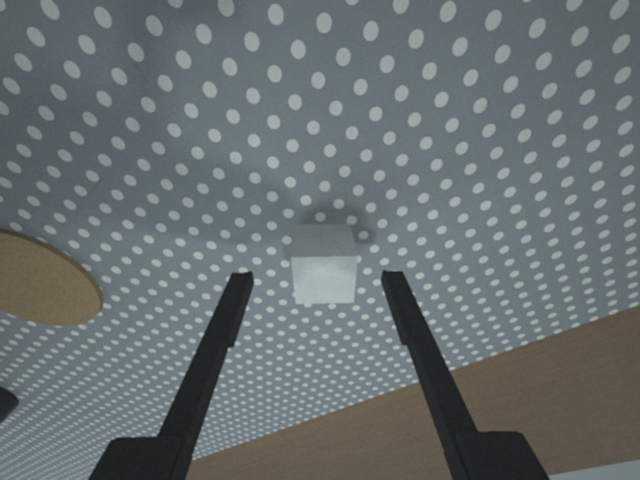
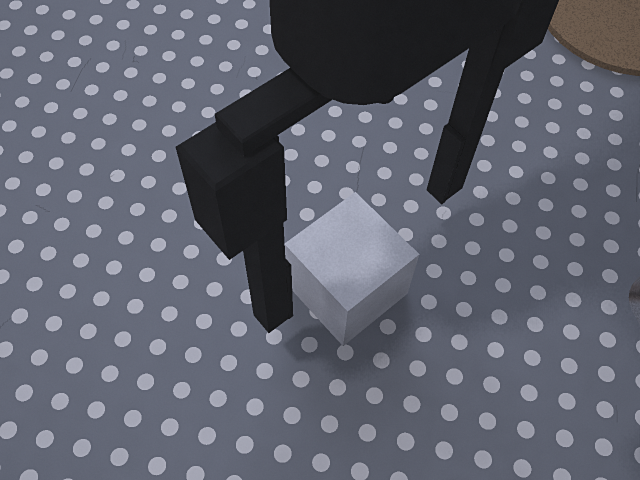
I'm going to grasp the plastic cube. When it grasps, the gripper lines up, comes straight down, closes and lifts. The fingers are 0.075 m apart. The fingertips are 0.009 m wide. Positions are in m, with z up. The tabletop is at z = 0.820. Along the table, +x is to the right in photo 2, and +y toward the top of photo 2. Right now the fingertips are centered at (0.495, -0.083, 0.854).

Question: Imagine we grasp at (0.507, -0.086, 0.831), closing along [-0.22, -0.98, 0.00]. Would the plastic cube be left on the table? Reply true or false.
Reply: true
